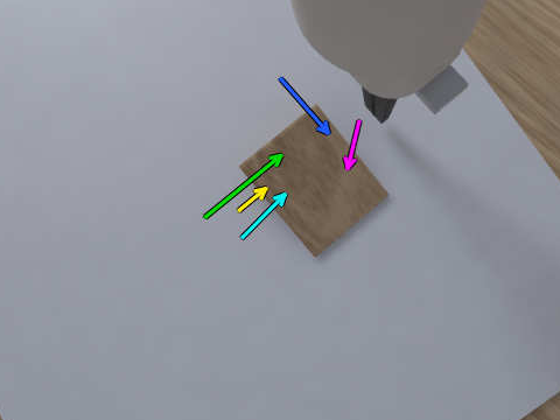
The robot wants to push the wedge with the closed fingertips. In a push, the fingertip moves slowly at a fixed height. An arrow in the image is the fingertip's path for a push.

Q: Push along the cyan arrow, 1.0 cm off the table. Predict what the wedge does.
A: It slides along with almost no turn.
